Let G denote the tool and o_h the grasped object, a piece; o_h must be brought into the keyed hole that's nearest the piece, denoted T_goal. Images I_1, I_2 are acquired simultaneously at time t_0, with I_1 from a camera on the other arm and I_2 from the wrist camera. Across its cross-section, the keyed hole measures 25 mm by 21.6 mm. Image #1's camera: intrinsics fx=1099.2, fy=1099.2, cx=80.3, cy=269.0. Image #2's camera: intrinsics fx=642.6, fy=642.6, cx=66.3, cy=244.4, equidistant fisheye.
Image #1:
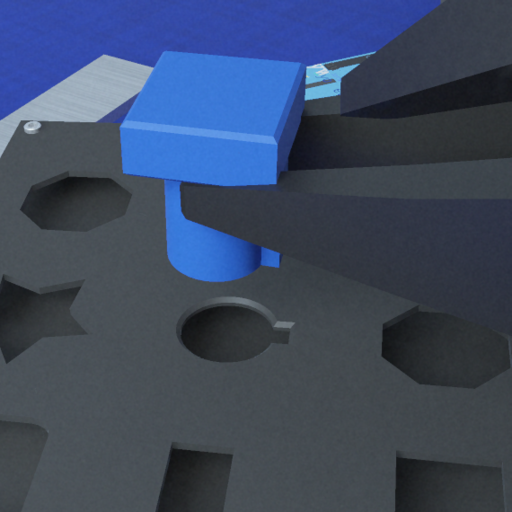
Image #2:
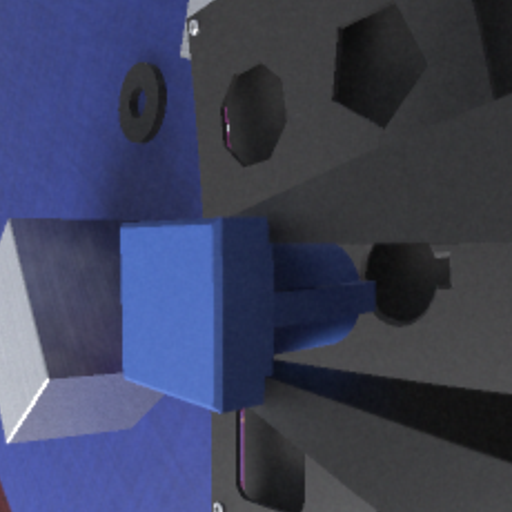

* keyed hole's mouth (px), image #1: (227, 328)
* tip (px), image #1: (216, 250)
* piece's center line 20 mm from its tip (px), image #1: (216, 173)
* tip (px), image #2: (322, 292)
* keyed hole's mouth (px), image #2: (397, 274)
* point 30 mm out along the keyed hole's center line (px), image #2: (306, 279)
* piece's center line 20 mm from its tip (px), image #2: (249, 300)
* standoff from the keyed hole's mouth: 24.3 mm
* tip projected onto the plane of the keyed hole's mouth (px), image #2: (394, 287)
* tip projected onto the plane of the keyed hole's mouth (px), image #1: (219, 336)

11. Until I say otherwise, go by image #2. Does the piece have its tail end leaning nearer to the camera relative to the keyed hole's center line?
yes

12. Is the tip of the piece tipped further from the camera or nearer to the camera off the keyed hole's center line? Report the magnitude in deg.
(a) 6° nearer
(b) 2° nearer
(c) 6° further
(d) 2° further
d

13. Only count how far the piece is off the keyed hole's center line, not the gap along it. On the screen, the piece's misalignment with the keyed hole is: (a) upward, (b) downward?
(b) downward

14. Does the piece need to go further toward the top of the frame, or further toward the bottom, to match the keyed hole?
Further toward the top

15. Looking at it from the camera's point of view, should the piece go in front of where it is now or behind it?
front

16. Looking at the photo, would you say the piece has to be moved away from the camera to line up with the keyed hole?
No

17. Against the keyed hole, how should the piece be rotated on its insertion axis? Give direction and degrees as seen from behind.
Anticlockwise 6°

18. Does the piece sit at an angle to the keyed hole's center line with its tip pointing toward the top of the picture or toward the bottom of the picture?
up

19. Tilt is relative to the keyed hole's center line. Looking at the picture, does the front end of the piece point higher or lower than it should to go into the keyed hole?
higher

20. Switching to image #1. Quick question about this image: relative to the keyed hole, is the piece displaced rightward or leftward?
It's displaced leftward.

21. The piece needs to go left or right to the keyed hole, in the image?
Right
